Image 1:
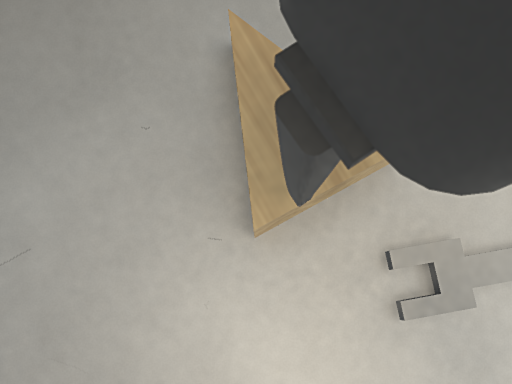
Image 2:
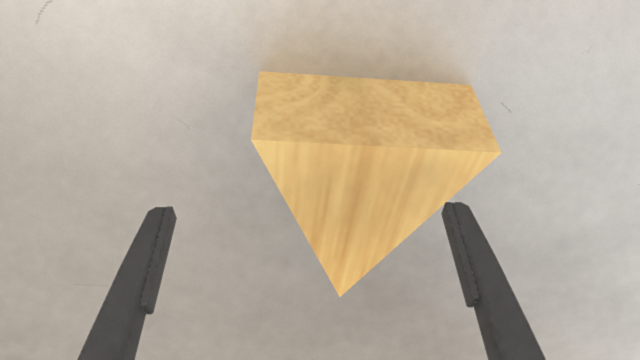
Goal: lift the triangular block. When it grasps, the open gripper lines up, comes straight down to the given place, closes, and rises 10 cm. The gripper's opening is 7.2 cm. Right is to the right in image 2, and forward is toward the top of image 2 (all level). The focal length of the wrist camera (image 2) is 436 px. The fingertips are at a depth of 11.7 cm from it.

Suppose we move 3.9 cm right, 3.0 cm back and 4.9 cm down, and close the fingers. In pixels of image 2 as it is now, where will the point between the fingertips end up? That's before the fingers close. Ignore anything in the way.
(407, 158)

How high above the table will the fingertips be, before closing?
0.9 cm

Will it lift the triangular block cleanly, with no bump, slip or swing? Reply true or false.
false

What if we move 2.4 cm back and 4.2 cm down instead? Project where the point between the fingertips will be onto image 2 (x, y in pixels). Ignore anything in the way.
(309, 162)

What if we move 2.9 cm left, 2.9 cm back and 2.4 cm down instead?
(229, 209)
